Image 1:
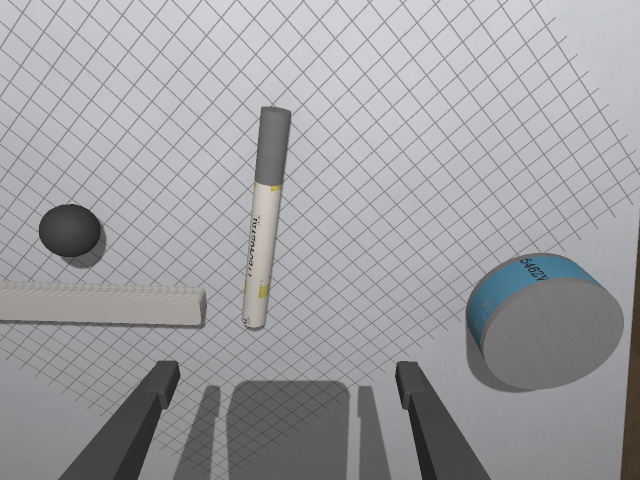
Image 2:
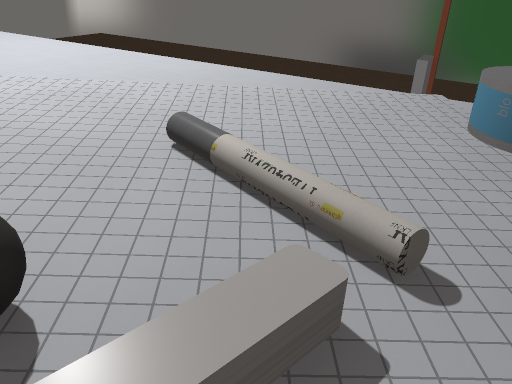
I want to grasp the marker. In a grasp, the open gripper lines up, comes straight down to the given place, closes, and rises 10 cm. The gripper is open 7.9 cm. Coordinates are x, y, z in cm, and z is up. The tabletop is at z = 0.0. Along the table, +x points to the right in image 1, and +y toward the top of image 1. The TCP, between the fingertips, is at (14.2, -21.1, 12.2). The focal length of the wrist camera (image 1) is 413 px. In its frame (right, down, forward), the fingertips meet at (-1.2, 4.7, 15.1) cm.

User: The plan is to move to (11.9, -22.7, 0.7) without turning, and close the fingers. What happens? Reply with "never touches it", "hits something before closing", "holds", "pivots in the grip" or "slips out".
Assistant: holds
